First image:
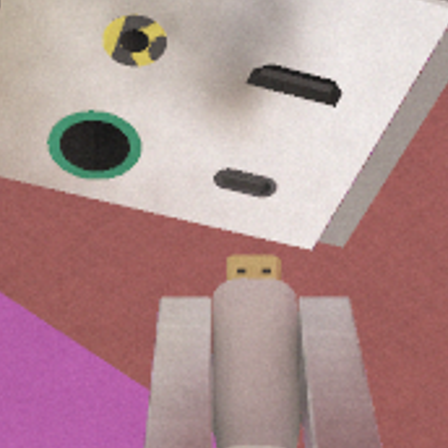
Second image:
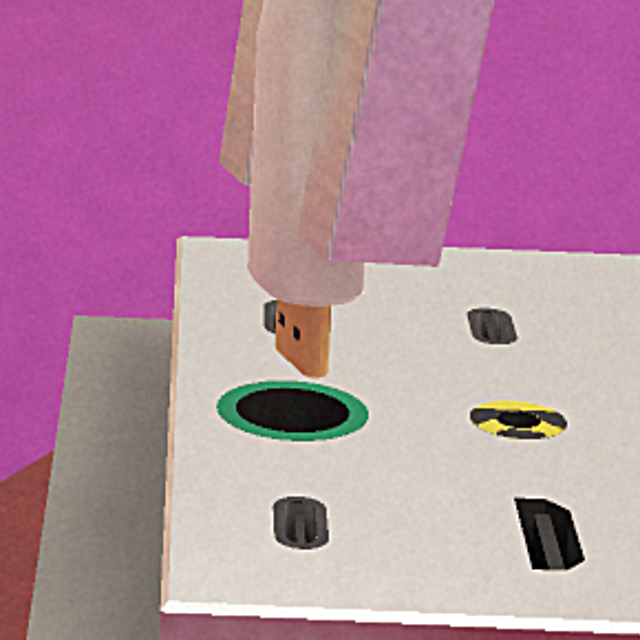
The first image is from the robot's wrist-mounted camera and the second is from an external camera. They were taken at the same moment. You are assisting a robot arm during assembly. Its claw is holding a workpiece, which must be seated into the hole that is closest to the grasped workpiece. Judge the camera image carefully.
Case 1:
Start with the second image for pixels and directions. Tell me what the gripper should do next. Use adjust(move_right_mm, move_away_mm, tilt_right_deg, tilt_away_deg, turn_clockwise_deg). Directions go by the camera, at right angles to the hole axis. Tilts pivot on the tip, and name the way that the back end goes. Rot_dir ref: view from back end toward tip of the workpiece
adjust(0.6, 1.1, 0, -1, 19)
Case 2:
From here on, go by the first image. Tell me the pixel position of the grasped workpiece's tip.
(253, 260)
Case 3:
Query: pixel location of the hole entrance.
(245, 182)
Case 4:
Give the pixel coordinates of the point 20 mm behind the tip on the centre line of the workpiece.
(255, 368)
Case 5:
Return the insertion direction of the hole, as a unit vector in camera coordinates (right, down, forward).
[0.02, -0.70, 0.72]
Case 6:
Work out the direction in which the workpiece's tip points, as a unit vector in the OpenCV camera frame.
[0.05, -0.69, 0.72]
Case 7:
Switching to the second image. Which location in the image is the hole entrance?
(300, 522)
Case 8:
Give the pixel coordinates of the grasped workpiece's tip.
(301, 362)
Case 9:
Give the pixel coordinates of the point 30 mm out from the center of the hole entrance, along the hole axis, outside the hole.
(316, 195)
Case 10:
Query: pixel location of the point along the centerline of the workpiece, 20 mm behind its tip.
(311, 137)
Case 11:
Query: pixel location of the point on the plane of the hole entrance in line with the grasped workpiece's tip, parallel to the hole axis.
(293, 527)
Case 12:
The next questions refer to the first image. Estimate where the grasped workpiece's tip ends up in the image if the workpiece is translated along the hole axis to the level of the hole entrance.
(250, 187)
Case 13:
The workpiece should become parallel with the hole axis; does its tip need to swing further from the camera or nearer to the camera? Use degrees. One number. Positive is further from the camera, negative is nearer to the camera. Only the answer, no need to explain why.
-1
